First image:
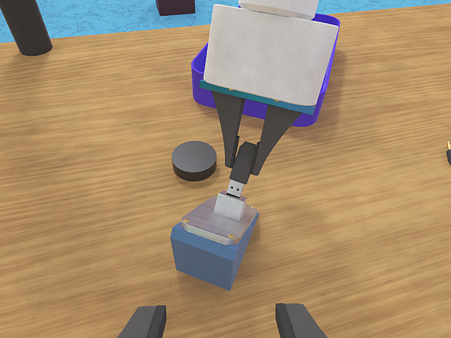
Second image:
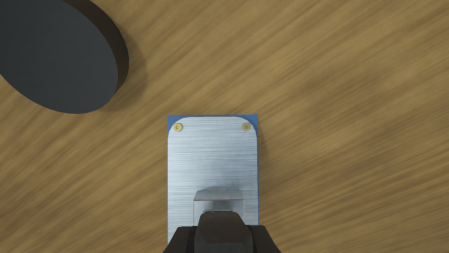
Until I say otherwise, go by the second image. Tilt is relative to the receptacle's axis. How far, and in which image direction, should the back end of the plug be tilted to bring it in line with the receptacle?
2° to the left
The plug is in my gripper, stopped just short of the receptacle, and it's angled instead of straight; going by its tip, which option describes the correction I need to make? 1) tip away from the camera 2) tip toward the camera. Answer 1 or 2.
2
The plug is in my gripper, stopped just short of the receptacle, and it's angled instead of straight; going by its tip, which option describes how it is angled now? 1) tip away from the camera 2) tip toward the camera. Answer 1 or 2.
1
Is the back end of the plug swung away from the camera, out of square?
No
